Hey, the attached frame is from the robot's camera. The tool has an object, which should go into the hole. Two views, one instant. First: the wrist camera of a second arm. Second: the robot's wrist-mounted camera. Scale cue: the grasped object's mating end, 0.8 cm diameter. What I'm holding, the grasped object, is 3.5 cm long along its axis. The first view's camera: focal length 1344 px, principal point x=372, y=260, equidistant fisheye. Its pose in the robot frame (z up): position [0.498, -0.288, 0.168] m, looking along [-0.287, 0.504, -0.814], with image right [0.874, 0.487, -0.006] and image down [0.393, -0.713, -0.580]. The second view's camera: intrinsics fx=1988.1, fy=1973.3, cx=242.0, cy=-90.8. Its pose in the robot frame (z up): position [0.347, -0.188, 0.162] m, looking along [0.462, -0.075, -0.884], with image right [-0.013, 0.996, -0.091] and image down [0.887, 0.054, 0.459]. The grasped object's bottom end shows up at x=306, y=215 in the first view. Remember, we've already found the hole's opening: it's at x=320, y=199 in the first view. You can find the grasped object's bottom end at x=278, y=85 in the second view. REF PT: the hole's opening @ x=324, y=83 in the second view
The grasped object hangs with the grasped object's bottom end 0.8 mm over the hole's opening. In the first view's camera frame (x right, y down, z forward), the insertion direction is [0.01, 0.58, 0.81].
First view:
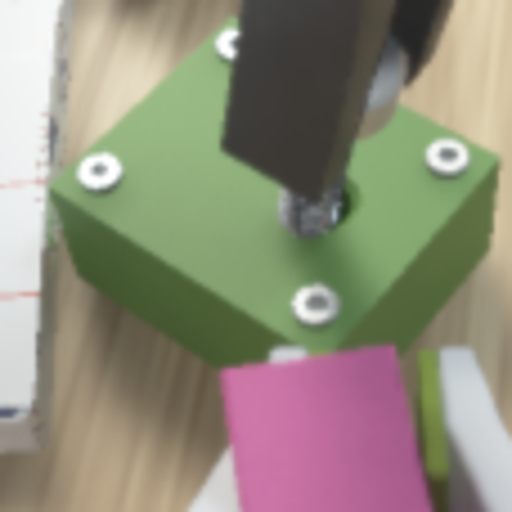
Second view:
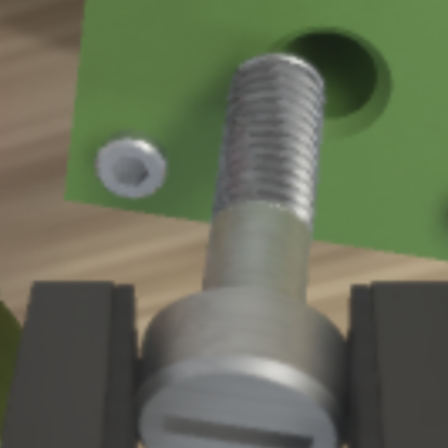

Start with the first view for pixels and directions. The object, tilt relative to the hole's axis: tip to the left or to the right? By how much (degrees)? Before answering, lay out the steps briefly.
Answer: Tip at x=306, y=215
10 mm back along its center line: x=315, y=174
If it were straight, that would be at x=302, y=168
The difference has a component of 12.3 px to the right
At about 7.7 px/mm, that's 12.3 / 7.7 = 1.6 mm
Its back end leans asin(1.6 / 10) = 9° that way, so its tip points to the left
Answer: left, 9°

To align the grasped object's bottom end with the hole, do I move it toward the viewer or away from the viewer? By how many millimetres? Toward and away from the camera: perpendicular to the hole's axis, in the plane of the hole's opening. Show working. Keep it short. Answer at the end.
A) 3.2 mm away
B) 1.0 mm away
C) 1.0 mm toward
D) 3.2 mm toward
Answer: The first view: tip at x=306, y=215, hole at x=320, y=199
The second view: tip at x=278, y=85, hole at x=324, y=83
Let g be the gap along the axis, d the offset away from the first view's camera, and s the offset to the right in the first view
s ≈ -2.1 mm
In the first view it looks -2.0 mm out along the axis: 0.62 g + 0.79 d + 0.01 s = -2.0
In the second view it looks 0.6 mm out along the axis: 0.54 g - 0.5 d + 0.68 s = 0.6
Solving: g = 0.8 mm, d = -3.2 mm
Answer: A

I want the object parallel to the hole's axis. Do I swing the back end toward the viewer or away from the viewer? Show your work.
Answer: If it were straight, the object would be seen about 38° from end-on
It's seen about 32° from end-on
Its back end leans 38 - 32 = 6° toward the viewer, so its tip points away from the viewer
Answer: away
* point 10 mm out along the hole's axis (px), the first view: x=317, y=152
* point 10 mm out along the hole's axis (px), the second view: x=317, y=151
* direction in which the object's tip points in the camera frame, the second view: [0.09, -0.62, 0.78]
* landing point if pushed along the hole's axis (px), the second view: x=278, y=80
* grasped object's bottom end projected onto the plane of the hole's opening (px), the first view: x=306, y=218

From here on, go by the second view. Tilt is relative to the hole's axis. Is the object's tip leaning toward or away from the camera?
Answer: It's leaning toward the camera.
